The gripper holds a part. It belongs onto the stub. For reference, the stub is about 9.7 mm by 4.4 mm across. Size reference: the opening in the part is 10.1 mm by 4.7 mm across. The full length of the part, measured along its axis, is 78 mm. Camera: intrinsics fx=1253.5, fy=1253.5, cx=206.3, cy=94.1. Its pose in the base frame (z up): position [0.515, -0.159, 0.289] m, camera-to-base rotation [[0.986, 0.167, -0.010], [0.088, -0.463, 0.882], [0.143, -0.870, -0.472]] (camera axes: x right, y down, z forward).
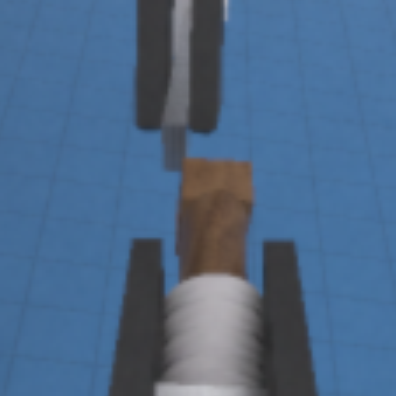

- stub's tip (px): (174, 148)
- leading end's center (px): (213, 189)
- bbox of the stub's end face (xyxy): [161, 123, 186, 171]
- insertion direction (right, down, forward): [0.07, -0.48, 0.88]
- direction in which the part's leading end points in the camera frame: [0.00, -0.74, 0.67]
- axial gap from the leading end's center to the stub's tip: 4 mm
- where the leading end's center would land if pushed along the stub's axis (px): (214, 177)
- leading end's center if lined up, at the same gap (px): (172, 159)
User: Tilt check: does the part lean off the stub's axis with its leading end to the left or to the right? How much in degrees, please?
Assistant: left, 6 deg
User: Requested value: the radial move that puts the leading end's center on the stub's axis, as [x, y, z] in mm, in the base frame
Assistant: [-8.0, -0.3, 4.8]
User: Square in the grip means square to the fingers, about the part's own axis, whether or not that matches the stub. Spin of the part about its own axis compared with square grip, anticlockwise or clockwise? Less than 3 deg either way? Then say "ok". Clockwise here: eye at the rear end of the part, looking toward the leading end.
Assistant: clockwise
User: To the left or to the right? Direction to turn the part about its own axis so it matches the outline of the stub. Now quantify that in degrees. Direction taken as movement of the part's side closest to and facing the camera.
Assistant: left, 5 deg
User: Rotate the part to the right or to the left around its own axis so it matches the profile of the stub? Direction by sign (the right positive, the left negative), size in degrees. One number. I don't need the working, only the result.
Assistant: -5
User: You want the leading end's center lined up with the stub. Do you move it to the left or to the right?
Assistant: left
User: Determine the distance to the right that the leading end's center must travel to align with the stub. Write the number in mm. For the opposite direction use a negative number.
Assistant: -8
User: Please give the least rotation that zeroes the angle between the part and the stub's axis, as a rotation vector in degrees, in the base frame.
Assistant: [-19, 0, -6]
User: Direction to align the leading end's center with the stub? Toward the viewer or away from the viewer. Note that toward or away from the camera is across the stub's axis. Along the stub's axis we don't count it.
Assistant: toward
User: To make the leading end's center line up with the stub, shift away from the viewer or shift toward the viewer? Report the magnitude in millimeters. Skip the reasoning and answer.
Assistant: toward, 5 mm
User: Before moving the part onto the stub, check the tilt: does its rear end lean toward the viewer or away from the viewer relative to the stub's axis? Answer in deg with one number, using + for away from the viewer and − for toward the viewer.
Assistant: 19
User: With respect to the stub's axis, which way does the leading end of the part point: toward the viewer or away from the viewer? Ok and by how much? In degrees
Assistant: toward, 19 deg
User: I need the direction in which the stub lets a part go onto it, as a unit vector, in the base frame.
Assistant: [-0.02, 1.00, 0.01]
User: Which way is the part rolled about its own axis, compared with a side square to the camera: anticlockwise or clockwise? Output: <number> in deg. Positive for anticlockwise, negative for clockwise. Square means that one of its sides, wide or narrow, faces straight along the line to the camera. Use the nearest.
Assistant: -5
